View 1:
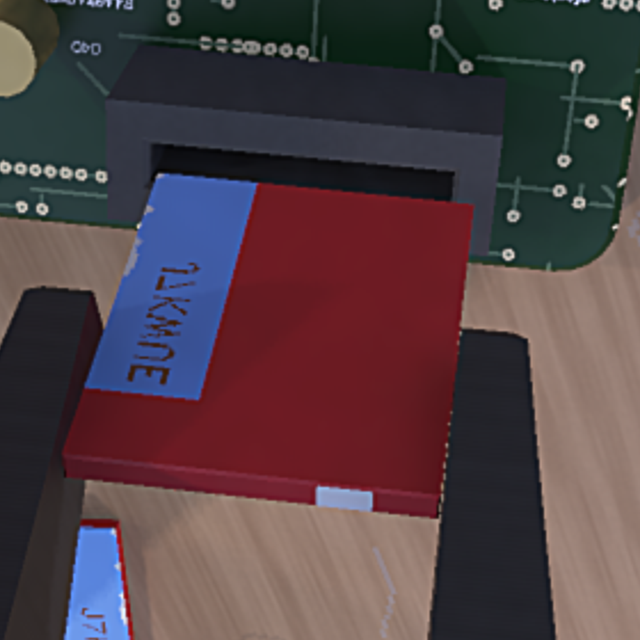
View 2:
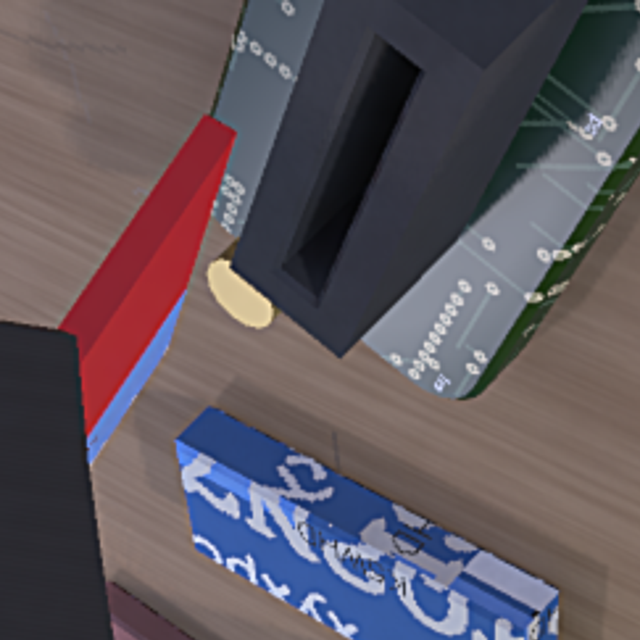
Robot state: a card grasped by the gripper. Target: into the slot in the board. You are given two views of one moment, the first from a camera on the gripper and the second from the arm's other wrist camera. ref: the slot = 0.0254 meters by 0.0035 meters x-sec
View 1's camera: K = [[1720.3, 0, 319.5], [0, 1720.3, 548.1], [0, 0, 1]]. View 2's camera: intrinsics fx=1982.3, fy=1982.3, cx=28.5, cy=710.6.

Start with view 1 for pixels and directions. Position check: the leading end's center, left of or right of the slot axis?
Right
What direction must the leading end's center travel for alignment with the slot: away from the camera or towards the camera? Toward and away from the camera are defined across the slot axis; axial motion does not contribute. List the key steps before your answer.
View 1: leading end at (315, 199), slot at (299, 178)
View 2: leading end at (185, 239), slot at (340, 181)
Let g be the gap along the axis, d the offset away from view 1's camera, and s the offset to the right in view 1
s ≈ 1.6 mm
In view 1 it looks 1.1 mm out along the axis: 0.4 g + 0.92 d - 0.01 s = 1.1
In view 2 it looks 8.9 mm out along the axis: 0.82 g - 0.01 d - 0.57 s = 8.9
Solving: g = 11.9 mm, d = -4.0 mm
Answer: Away
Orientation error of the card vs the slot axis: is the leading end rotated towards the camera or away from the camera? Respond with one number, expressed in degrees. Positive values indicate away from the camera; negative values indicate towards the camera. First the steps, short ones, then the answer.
Leading end at (315, 199)
30 mm back along its center line: (254, 466)
If it were straight, that would be at (259, 391)
The difference has a component of 78.1 px away from the camera
At about 13.64 px/mm, that's 78.1 / 13.64 = 5.7 mm
Its back end leans asin(5.7 / 30) = 11° that way, so its leading end points towards the camera
Answer: -11
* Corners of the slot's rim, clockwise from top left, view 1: (148, 144), (454, 173), (450, 213), (148, 183)
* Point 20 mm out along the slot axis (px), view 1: (266, 284)
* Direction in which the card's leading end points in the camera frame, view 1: [0.13, -0.71, 0.69]
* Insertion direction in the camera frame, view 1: [0.11, -0.56, 0.82]
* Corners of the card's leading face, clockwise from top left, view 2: (206, 111), (239, 129), (169, 346), (141, 330)
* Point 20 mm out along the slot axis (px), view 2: (136, 378)
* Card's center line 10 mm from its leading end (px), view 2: (104, 360)
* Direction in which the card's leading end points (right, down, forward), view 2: [0.51, -0.80, 0.33]
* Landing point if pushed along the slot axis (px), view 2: (307, 124)
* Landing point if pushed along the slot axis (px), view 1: (331, 141)
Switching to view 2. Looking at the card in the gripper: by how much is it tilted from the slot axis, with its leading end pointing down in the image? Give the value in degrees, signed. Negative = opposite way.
-11
